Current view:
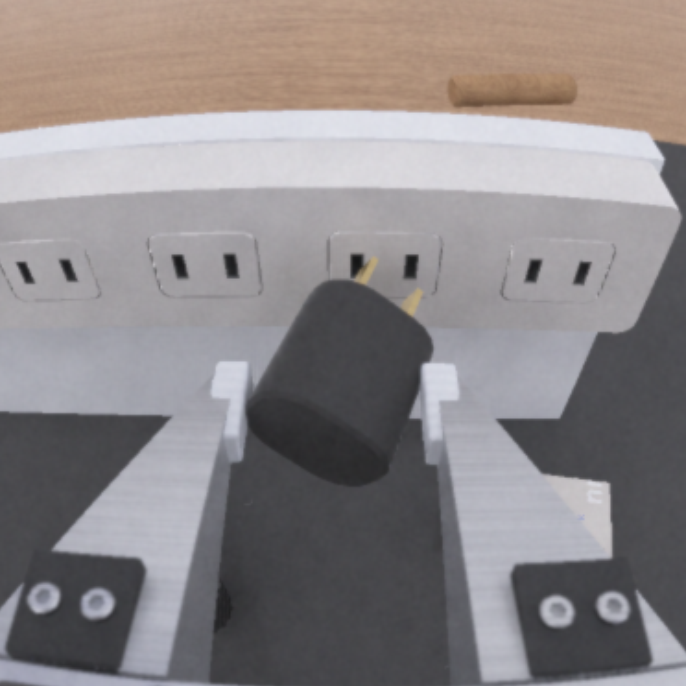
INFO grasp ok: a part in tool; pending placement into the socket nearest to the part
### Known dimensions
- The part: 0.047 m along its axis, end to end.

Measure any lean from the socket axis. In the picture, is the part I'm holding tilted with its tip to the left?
No
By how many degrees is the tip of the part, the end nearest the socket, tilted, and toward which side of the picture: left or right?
20° to the right
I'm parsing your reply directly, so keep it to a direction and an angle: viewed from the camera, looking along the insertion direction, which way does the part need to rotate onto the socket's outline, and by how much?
counterclockwise 30°
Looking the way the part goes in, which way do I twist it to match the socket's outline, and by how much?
Counterclockwise, 30°
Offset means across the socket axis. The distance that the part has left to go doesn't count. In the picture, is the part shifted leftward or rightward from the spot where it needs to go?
It's shifted rightward.
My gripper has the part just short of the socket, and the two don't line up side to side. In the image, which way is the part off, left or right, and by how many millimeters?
Right, 2 mm
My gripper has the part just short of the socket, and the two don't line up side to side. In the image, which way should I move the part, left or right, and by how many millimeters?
Left, 2 mm
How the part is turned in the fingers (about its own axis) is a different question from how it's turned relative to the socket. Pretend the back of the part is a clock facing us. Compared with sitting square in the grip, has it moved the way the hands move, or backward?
It has moved the way the hands move, 30°.
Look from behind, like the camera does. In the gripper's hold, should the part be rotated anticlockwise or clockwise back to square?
It should be rotated anticlockwise by 30 degrees.
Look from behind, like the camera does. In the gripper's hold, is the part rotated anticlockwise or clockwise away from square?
It's rotated clockwise by 30 degrees.
